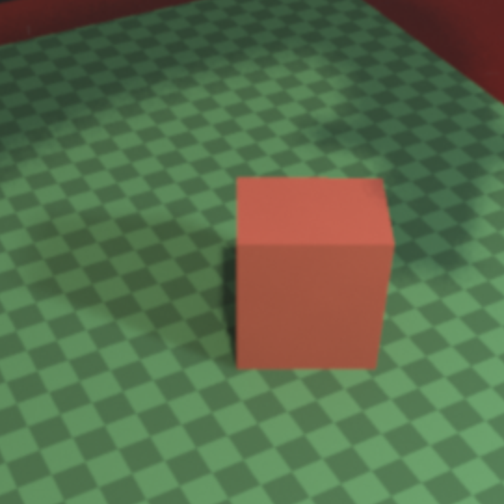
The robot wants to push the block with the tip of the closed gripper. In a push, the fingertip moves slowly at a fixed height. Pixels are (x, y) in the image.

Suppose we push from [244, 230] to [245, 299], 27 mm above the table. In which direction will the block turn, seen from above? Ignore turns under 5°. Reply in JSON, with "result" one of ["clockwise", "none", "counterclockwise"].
{"result": "counterclockwise"}
